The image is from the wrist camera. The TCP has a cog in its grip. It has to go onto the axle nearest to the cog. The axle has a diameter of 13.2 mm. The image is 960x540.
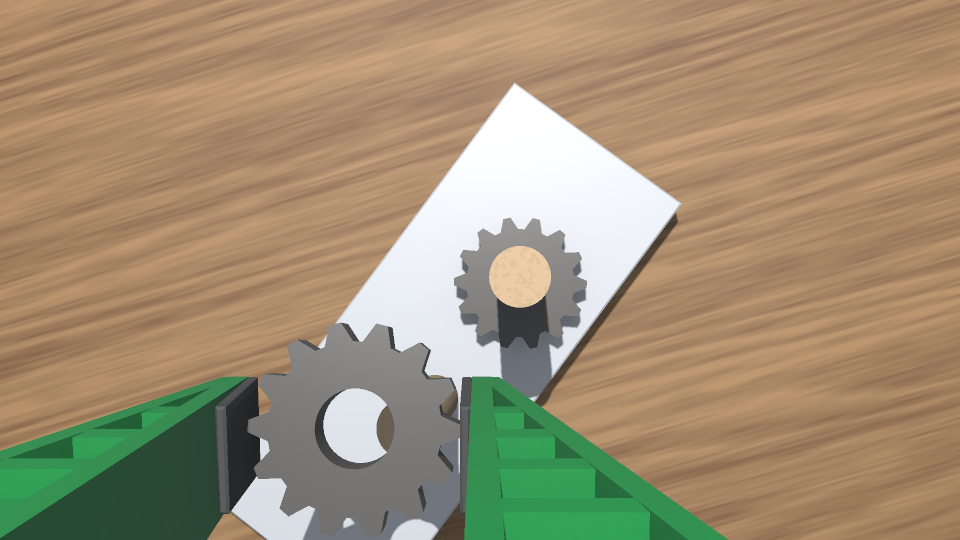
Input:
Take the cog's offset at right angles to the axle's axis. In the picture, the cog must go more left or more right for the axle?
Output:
More right

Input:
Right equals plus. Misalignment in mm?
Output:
-4.3 mm

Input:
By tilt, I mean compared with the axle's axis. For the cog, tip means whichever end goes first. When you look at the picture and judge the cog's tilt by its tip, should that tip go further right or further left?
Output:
The tip should go further right.

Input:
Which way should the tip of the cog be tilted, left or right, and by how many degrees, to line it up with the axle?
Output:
Right, 3 degrees

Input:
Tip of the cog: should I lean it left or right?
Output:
Right.

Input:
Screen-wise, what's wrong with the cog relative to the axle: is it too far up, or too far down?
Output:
It's too far up on the screen.

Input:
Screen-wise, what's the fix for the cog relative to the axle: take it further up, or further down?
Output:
Take it further down on the screen.

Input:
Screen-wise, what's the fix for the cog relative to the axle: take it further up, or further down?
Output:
Take it further down on the screen.

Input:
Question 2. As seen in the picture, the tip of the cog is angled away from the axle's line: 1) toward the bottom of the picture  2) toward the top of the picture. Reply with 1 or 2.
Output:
1

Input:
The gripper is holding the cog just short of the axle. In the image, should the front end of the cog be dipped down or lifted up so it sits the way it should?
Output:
up

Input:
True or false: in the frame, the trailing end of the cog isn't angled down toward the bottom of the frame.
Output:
True
